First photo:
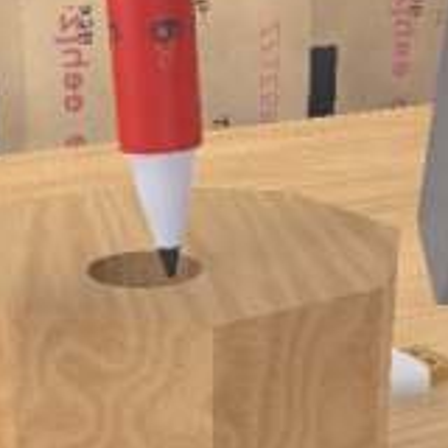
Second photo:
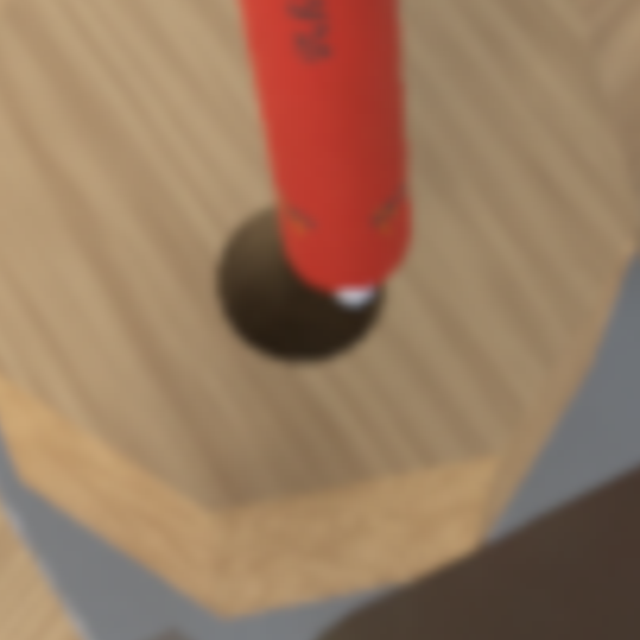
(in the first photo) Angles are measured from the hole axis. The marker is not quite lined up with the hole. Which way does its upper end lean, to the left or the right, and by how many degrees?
To the left, 3°

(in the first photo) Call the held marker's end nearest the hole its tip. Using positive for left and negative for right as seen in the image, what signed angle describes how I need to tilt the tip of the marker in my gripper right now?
3°

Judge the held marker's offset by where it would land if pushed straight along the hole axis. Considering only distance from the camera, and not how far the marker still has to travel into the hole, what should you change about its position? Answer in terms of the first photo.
Move it farther from the camera

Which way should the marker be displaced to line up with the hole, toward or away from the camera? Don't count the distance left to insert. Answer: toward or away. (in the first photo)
away

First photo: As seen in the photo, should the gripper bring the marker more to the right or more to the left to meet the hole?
It should bring it more to the left.
